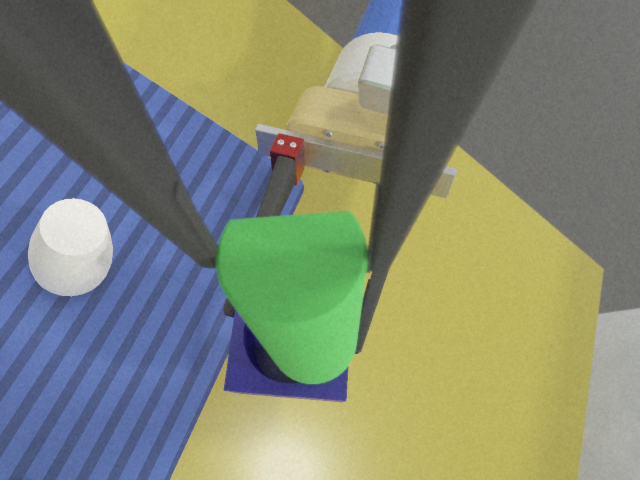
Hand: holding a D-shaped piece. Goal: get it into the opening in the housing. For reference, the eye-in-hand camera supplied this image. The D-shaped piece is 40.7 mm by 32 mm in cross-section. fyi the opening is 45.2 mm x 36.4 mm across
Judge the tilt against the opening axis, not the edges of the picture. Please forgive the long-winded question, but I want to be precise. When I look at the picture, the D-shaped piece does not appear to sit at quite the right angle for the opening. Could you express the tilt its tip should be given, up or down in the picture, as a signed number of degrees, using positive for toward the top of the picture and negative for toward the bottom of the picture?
+4.7°

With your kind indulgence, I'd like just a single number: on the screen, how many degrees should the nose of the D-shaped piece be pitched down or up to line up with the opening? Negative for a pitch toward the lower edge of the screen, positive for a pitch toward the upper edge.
+4.7°

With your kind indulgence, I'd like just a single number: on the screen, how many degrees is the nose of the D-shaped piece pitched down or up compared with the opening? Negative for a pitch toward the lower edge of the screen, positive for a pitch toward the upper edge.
-4.7°

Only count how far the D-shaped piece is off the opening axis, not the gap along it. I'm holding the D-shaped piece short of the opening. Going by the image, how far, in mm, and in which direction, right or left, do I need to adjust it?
10.5 mm, left

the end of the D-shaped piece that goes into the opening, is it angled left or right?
right

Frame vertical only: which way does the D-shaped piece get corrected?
Toward the top

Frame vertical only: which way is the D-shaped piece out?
Toward the bottom

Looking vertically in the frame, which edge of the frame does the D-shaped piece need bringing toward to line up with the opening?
The top edge

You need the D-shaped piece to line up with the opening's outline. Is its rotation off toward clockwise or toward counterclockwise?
It's off toward counterclockwise.

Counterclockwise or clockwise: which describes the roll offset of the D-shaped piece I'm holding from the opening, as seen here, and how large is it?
Counterclockwise, 8.4°.
